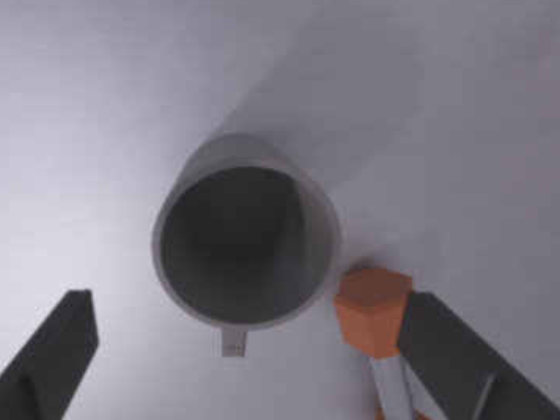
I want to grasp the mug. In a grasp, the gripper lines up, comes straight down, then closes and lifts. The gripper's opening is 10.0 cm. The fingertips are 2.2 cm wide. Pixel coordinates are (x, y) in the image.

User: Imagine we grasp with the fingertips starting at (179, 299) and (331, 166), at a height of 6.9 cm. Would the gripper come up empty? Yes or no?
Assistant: No
